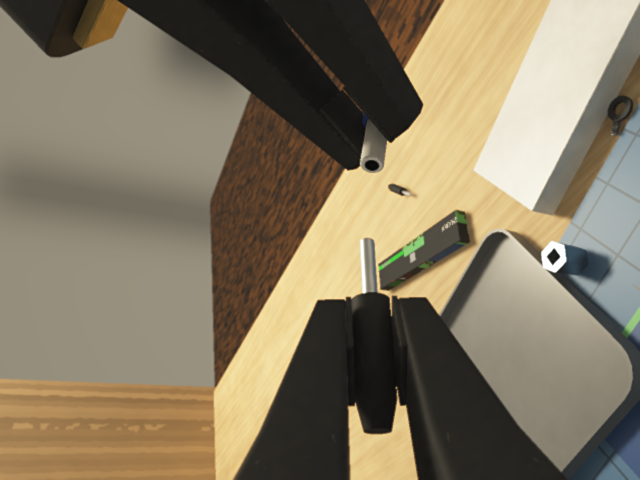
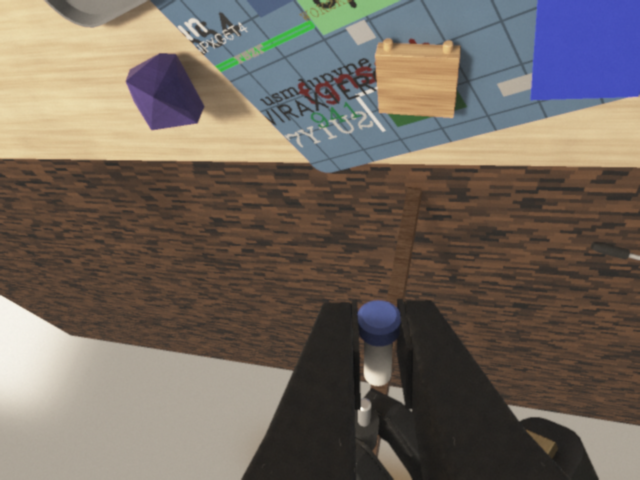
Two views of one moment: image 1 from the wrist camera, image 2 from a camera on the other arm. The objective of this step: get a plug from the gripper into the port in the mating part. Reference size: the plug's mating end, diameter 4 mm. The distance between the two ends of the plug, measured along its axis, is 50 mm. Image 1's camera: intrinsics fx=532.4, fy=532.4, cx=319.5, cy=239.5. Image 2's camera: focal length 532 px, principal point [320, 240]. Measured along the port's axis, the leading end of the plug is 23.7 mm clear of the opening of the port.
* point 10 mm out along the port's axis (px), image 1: [368, 189]
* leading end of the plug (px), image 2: [364, 404]
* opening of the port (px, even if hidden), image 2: [377, 374]
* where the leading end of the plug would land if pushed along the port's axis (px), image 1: [375, 179]
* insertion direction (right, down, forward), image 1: [0.16, -0.77, 0.62]
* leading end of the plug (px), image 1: [367, 240]

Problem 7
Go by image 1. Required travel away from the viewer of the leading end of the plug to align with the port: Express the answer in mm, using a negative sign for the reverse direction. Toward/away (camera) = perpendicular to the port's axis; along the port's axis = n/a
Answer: -5.5

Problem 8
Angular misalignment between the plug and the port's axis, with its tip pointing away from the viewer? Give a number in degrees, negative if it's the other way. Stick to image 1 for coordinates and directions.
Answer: -7

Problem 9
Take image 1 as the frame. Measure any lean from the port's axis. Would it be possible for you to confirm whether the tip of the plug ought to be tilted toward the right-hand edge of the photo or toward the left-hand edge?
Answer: It ought to be tilted toward the right-hand edge.

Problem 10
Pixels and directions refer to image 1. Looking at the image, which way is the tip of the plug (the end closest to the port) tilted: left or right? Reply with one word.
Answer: left
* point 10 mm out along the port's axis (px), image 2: [377, 394]
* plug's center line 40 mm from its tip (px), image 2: [363, 437]
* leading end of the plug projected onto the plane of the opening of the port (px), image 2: [364, 359]
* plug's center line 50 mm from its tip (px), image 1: [377, 430]
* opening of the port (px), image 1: [371, 165]
